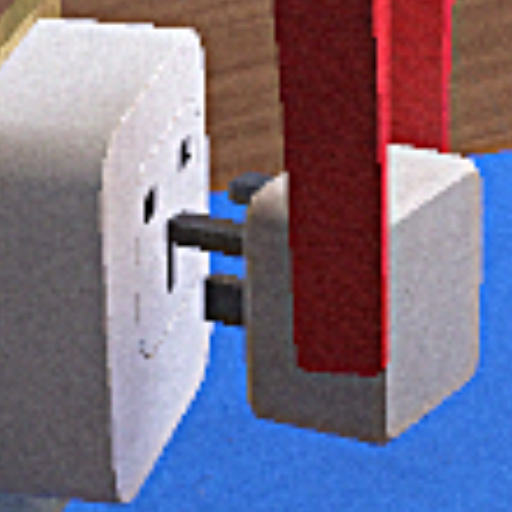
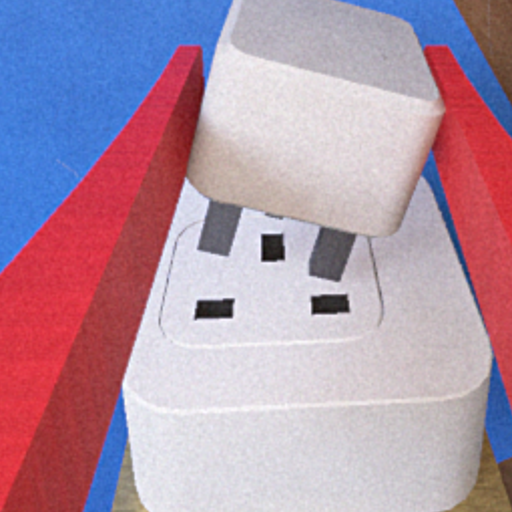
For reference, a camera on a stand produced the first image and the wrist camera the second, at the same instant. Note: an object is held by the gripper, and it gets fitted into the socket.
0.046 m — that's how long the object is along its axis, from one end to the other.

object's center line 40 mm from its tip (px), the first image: (405, 297)
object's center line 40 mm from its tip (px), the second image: (325, 58)
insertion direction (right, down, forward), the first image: [-0.98, -0.09, 0.15]
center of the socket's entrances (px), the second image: (272, 271)
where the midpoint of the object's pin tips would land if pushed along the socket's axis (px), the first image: (170, 252)
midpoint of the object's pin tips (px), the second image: (271, 229)
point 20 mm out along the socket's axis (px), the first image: (279, 237)
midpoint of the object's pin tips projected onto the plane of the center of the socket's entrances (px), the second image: (272, 255)
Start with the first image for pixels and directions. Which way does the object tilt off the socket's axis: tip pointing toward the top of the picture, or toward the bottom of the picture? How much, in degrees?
up, 6°
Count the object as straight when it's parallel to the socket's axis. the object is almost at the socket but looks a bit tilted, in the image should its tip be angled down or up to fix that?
its tip should be angled down.
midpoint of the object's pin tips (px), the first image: (205, 255)
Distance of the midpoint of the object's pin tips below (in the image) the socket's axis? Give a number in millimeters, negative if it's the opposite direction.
4.4
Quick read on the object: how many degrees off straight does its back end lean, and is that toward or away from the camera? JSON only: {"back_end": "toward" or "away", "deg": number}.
{"back_end": "toward", "deg": 15}
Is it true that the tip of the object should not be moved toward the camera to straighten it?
No
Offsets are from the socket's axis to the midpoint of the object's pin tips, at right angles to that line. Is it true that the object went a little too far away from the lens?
Yes
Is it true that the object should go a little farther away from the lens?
No
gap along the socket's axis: 6.5 mm
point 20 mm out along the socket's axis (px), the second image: (270, 187)
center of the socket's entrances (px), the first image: (169, 227)
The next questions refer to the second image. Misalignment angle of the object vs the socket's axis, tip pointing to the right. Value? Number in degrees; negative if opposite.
-16
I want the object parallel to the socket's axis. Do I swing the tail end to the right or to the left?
left
